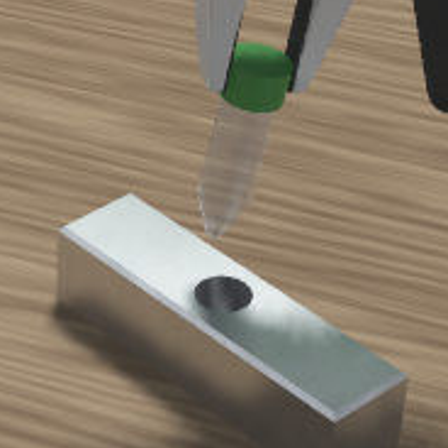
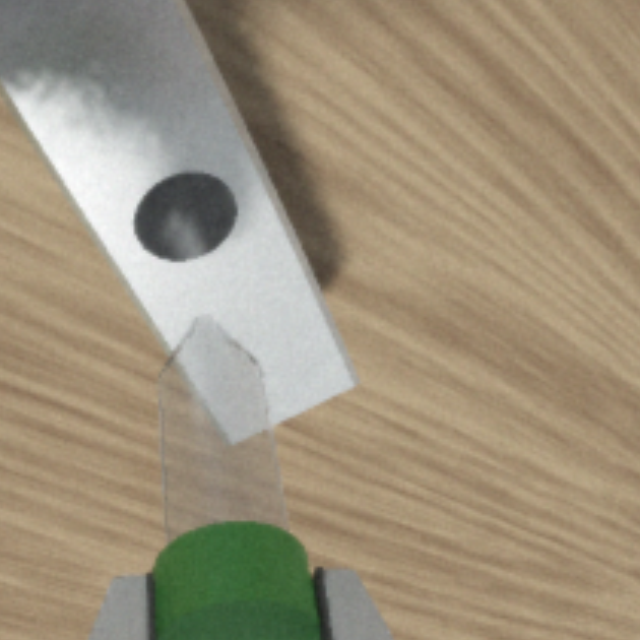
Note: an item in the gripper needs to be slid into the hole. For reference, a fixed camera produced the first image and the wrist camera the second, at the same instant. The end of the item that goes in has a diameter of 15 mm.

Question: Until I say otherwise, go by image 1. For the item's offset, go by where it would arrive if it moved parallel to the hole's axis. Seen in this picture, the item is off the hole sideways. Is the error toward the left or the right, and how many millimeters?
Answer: Toward the left, 4 mm

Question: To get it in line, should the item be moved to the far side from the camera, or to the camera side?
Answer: To the camera side, 10 mm.

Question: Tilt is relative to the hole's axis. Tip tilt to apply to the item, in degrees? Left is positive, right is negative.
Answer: -9°

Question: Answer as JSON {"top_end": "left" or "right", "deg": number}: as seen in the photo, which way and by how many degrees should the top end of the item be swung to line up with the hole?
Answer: {"top_end": "left", "deg": 9}

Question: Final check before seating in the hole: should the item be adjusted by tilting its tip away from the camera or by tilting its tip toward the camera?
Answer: It should be adjusted by tilting its tip 3° away from the camera.

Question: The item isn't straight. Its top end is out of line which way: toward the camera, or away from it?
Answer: away
